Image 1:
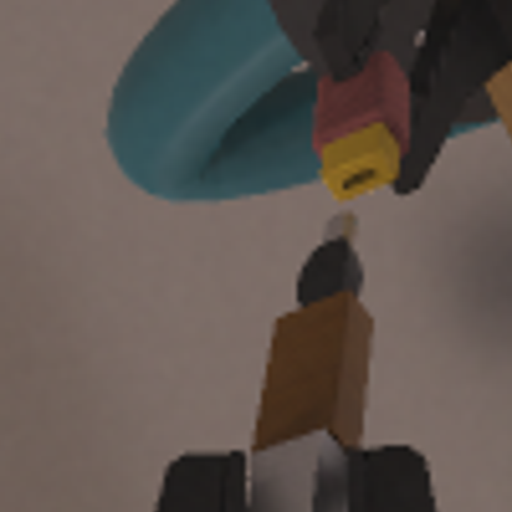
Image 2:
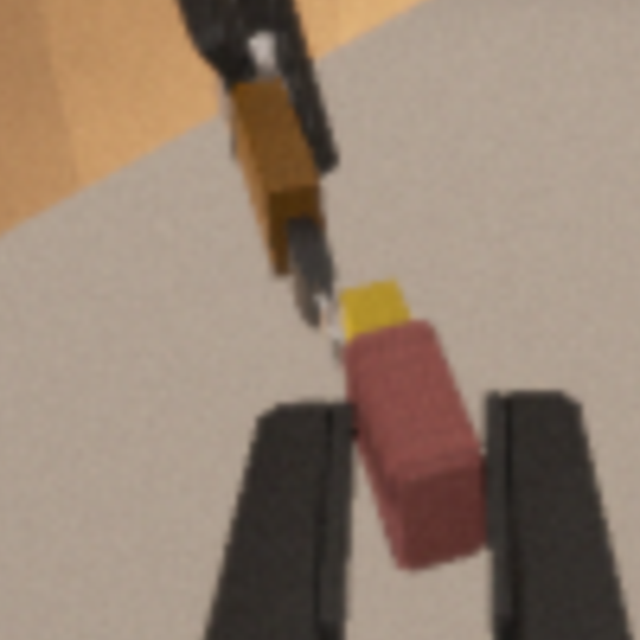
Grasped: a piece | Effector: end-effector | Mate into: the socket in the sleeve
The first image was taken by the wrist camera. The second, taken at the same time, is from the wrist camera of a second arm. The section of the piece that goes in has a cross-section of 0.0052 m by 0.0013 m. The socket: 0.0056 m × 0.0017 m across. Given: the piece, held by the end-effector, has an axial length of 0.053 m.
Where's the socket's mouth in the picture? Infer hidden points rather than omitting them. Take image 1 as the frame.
(359, 178)
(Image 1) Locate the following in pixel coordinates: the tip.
(339, 216)
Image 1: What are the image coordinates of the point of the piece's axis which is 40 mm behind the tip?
(305, 449)
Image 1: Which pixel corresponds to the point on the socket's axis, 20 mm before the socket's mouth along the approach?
(355, 276)
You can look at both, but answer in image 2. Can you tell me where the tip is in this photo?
(338, 352)
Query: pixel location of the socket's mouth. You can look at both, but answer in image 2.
(371, 319)
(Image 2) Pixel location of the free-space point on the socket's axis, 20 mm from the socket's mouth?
(324, 189)
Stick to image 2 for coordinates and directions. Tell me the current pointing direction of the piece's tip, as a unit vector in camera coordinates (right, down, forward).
[0.27, 0.42, -0.87]
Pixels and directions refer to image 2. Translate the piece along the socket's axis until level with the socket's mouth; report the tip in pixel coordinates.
(342, 365)
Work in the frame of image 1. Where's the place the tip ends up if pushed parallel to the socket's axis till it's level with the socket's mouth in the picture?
(339, 208)
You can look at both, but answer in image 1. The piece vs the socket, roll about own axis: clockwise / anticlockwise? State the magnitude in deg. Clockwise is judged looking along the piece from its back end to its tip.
Hard to tell from this view: probably between 15° clockwise and 16° anticlockwise. I'd look again from closer, or from another side.
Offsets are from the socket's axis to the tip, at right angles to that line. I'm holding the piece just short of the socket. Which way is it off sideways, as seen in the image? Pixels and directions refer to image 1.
Left.
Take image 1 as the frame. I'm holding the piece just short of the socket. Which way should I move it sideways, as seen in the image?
Right.
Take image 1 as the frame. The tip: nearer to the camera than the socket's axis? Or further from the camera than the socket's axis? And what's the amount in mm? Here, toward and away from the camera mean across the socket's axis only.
Further, 5 mm
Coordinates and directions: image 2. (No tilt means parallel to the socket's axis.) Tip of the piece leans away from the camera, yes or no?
No
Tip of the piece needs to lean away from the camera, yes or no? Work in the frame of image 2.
Yes
